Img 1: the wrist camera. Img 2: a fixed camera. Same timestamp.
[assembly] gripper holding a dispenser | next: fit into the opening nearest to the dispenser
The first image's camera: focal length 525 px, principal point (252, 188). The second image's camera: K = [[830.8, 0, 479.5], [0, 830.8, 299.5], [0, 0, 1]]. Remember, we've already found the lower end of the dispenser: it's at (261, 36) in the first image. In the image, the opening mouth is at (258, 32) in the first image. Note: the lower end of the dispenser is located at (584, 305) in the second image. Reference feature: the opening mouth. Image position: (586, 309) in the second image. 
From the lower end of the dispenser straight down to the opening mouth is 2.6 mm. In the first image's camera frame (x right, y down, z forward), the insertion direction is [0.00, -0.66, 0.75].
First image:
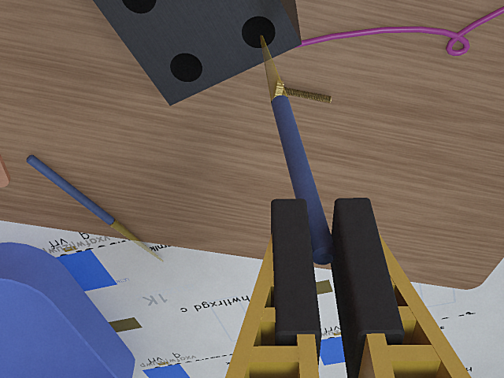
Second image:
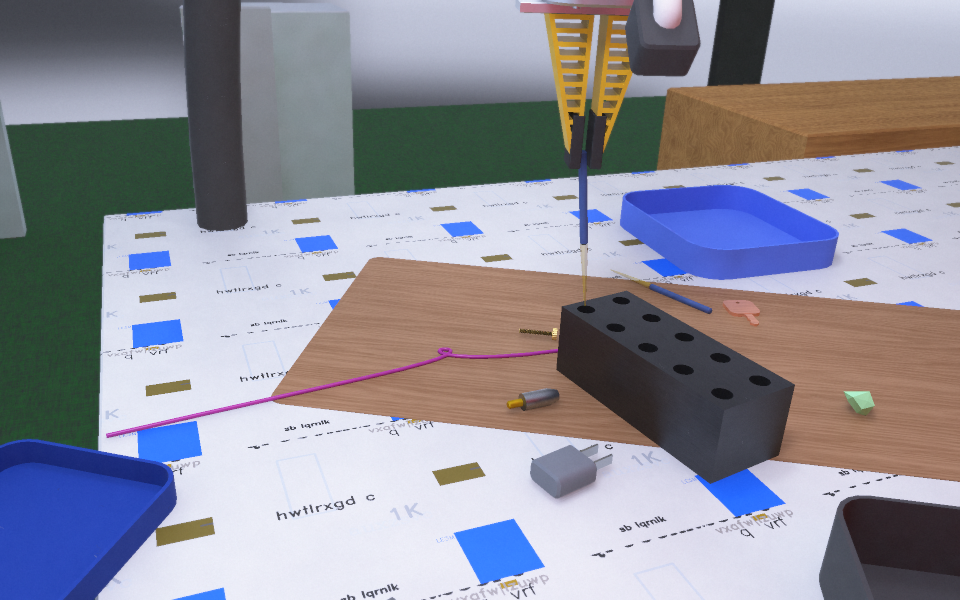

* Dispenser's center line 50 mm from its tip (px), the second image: (583, 241)
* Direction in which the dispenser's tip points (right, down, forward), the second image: [0.07, 0.89, 0.45]
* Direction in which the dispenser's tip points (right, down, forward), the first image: [-0.11, -0.64, 0.76]
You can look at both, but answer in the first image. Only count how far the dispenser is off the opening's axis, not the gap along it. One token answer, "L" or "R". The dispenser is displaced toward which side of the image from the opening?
R
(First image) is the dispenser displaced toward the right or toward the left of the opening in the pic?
toward the right
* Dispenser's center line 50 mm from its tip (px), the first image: (280, 104)
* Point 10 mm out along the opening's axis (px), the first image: (258, 44)
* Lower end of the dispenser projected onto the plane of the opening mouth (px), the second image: (584, 309)
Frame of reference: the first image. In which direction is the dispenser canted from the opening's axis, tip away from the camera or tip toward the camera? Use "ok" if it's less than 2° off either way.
ok
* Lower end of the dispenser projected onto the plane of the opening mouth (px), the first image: (261, 33)
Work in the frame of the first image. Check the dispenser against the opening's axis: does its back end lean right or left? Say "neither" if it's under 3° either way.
Right
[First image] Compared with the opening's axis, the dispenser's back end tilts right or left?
Right
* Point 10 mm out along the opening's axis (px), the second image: (587, 296)
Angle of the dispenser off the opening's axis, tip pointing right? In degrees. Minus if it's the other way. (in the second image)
+6
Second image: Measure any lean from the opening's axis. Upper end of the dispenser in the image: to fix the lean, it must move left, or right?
right
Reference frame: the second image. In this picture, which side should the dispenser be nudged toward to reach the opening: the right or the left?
It should be nudged toward the right.
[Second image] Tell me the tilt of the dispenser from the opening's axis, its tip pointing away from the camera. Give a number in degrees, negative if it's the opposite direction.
+3
